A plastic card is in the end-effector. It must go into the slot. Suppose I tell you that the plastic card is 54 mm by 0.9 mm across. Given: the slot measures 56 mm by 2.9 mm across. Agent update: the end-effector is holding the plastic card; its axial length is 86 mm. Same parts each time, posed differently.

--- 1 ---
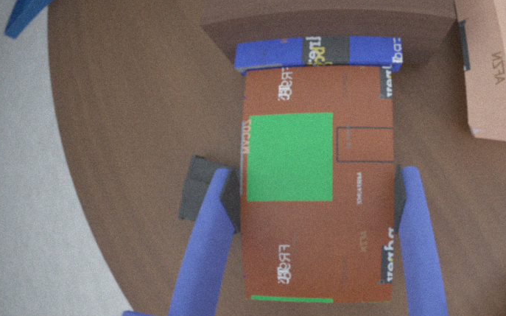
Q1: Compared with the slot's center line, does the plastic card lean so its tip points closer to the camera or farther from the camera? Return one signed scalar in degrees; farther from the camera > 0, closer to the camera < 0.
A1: 0
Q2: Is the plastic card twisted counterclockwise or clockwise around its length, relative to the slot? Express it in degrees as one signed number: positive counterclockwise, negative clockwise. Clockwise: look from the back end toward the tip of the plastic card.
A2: 0
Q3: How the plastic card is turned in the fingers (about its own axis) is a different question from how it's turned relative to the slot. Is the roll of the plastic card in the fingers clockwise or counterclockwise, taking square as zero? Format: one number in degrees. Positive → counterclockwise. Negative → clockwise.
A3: 0
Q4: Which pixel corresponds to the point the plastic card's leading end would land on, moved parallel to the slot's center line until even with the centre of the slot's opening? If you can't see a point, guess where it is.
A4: (316, 66)

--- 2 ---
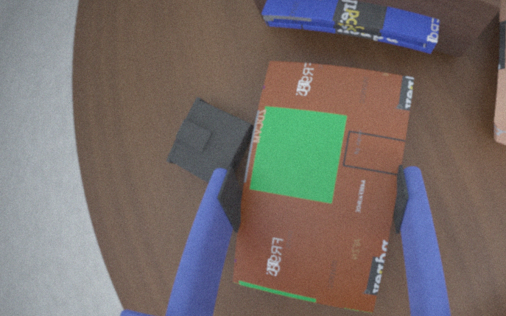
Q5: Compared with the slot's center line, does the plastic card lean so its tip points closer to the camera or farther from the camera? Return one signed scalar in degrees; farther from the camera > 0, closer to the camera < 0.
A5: -2
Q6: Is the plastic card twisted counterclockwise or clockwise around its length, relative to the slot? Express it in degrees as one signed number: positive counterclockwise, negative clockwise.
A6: 4
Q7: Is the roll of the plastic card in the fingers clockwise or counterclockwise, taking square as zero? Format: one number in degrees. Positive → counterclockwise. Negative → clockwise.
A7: 4
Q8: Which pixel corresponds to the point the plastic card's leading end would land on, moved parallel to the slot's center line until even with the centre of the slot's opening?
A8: (345, 41)

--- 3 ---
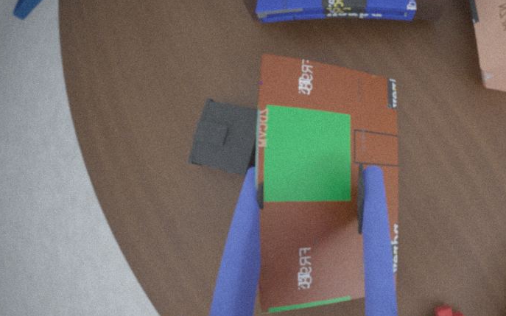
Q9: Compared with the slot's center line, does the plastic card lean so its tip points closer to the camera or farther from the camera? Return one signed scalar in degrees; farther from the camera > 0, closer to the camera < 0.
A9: 0
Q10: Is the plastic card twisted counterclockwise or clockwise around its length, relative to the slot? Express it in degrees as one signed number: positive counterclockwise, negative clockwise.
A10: -28
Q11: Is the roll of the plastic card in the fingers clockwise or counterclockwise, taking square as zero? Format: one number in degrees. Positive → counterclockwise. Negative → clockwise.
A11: -27
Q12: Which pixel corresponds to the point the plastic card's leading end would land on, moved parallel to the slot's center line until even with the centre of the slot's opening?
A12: (336, 15)
